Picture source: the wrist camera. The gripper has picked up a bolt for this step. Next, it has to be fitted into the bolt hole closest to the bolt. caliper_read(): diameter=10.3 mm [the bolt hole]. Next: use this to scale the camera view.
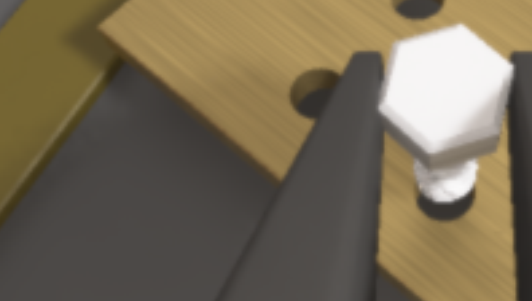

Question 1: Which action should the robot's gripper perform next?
Swing the bolt's top 5.8° away from the camera, pivoting on its tip. Move the bolt 0.8 mm toward the camera. Then push it straight in.
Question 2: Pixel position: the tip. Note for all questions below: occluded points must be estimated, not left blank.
[444, 172]
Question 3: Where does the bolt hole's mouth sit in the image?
[444, 192]
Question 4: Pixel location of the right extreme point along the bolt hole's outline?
[475, 192]
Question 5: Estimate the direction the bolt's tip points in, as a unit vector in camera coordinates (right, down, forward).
[0.00, 0.35, 0.94]
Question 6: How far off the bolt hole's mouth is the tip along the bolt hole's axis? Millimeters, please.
6.5 mm
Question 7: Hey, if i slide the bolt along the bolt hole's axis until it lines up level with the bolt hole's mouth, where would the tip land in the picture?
[444, 187]
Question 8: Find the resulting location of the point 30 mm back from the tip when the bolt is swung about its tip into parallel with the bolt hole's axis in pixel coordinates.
[444, 84]
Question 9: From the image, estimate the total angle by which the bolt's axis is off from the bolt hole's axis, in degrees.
5.8°
